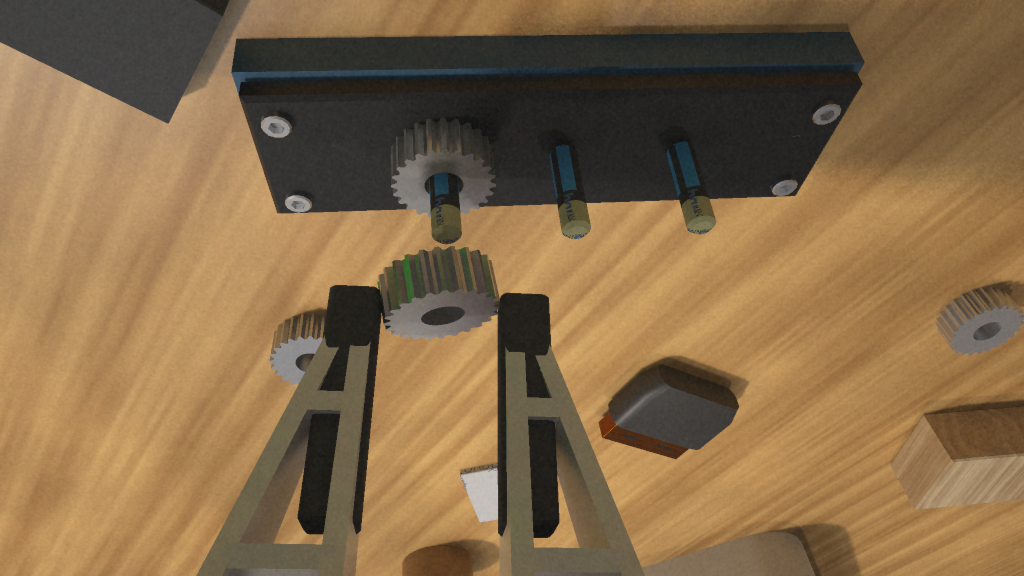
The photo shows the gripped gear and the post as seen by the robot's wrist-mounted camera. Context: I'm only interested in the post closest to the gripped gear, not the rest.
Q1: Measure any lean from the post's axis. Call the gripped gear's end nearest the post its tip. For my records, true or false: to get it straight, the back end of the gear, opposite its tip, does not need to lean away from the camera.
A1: True
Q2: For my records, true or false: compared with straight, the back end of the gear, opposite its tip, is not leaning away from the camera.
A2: False
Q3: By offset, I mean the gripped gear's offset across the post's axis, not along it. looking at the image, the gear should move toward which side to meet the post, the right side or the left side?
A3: the right side
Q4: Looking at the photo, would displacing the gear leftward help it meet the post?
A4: No
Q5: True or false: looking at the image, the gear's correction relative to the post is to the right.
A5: True
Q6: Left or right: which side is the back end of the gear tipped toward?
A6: Right
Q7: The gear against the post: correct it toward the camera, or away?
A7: away
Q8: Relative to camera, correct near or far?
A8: Far
